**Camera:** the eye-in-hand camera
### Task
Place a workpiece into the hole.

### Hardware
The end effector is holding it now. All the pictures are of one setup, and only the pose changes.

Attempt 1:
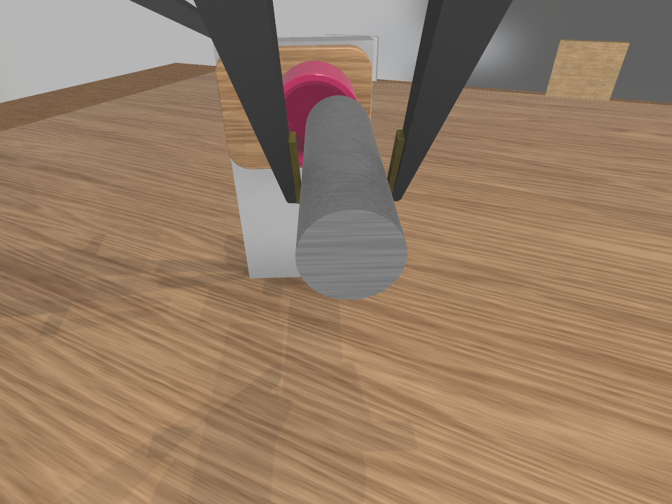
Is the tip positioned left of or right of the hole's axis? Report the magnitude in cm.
right, 1.1 cm
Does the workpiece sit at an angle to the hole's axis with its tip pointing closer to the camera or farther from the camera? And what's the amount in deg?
closer, 2 degrees
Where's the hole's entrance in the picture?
(315, 124)
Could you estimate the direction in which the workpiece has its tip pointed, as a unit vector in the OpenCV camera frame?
[-0.02, -0.60, 0.80]

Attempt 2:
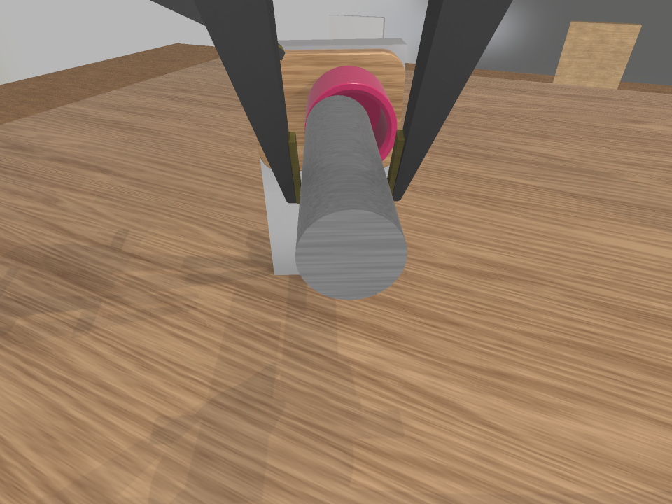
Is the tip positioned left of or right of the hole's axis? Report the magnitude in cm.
left, 0.6 cm
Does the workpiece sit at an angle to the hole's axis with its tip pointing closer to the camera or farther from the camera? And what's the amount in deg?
0 degrees
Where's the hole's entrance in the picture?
(351, 132)
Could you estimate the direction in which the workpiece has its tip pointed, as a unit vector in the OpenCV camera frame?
[-0.02, -0.60, 0.80]

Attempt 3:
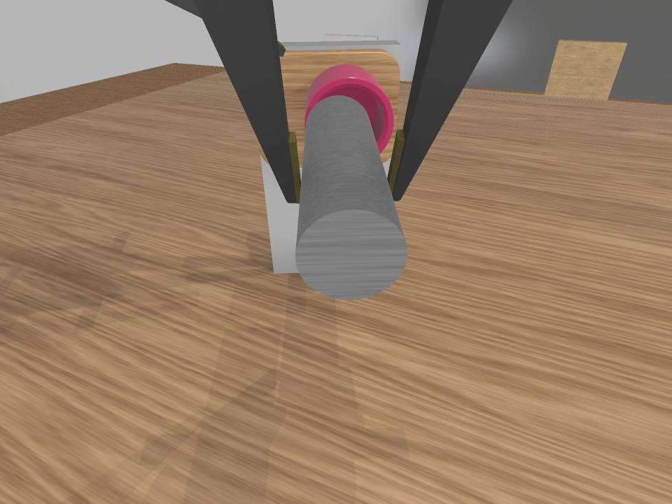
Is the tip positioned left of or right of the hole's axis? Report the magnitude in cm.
left, 0.6 cm
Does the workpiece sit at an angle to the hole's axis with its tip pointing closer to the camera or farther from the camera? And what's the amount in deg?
closer, 2 degrees
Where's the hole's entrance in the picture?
(349, 125)
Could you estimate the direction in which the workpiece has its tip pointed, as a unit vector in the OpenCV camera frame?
[-0.02, -0.60, 0.80]

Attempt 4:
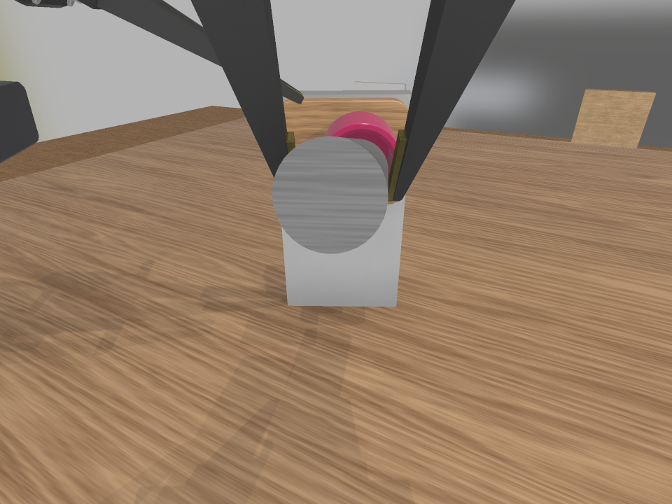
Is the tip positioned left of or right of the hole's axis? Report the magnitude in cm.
left, 0.2 cm
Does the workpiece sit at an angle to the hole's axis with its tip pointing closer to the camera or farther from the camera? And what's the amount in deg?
farther, 14 degrees
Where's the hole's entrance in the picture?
(360, 166)
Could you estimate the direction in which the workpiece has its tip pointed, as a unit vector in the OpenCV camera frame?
[0.13, -0.27, 0.95]

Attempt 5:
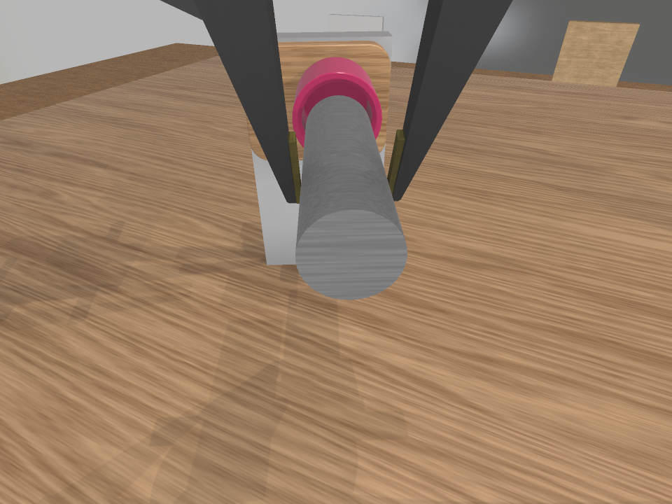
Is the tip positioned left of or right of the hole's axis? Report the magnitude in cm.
0.0 cm
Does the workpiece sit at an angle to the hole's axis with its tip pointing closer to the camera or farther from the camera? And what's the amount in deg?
0 degrees
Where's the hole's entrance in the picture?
(337, 120)
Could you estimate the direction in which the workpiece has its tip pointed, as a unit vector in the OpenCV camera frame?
[-0.02, -0.60, 0.80]

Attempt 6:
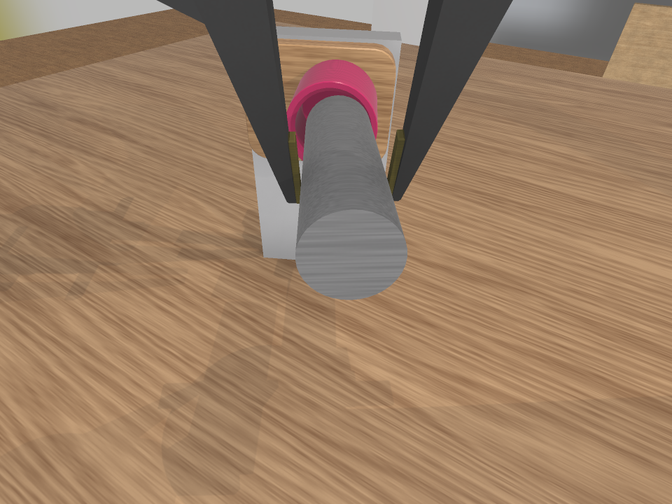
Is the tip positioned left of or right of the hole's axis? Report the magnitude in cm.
right, 0.3 cm
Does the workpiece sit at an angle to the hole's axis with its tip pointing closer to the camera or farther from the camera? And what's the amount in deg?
farther, 5 degrees
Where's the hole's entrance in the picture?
(330, 129)
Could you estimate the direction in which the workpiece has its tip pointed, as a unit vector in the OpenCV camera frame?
[-0.02, -0.60, 0.80]

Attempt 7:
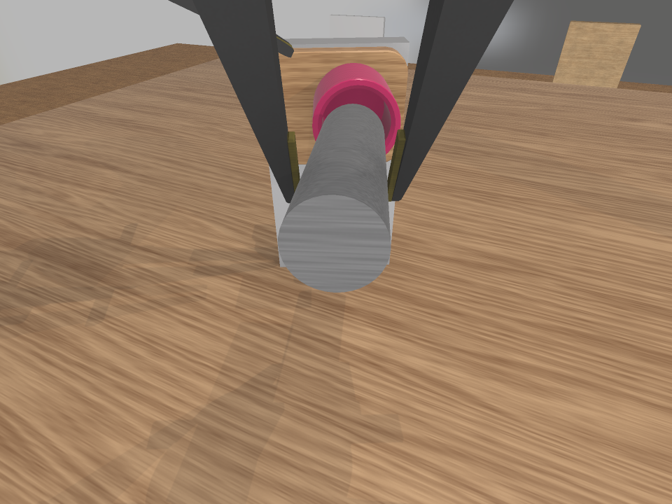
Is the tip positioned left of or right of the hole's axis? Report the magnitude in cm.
left, 0.3 cm
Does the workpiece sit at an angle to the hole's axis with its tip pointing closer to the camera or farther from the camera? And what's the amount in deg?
farther, 5 degrees
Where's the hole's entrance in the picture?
(356, 126)
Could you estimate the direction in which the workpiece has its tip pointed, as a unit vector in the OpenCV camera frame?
[0.09, -0.54, 0.84]

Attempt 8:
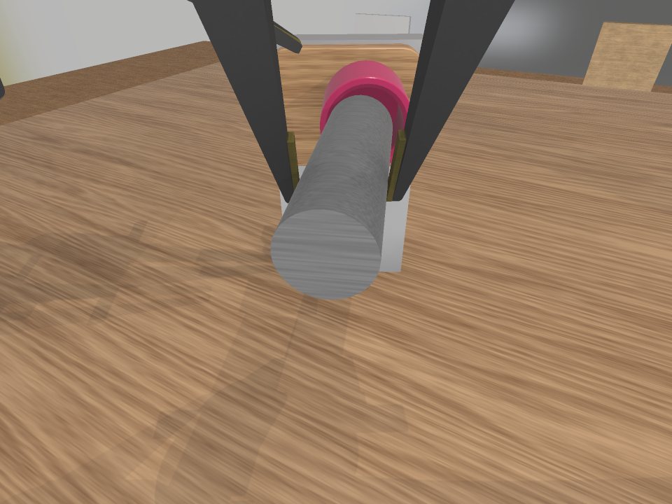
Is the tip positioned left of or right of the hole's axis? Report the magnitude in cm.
left, 0.3 cm
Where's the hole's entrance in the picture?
(366, 127)
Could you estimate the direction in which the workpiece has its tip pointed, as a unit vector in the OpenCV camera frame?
[0.15, -0.60, 0.79]
